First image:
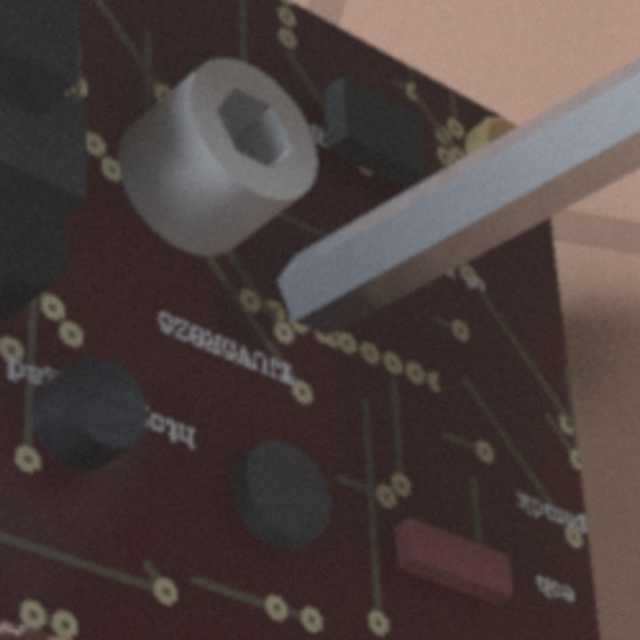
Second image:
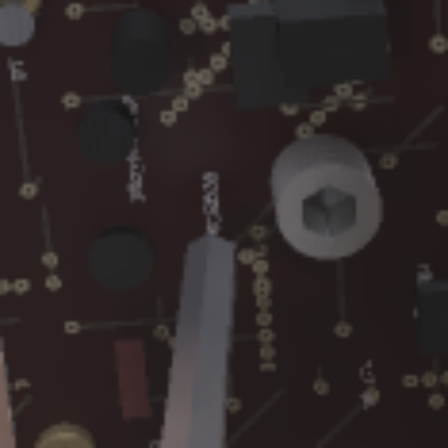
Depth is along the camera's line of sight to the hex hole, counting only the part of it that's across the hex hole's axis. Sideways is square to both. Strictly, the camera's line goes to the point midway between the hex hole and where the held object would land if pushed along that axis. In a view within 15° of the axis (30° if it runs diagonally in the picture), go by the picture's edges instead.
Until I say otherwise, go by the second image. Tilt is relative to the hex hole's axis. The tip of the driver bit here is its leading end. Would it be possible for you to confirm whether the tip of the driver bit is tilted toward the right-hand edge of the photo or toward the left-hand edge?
It is tilted toward the right-hand edge.
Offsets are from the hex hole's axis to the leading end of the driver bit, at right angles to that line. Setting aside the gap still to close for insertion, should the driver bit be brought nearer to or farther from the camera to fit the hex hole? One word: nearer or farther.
nearer
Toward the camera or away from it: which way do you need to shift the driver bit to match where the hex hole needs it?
Toward
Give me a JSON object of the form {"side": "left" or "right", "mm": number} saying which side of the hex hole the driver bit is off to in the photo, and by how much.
{"side": "left", "mm": 11.9}
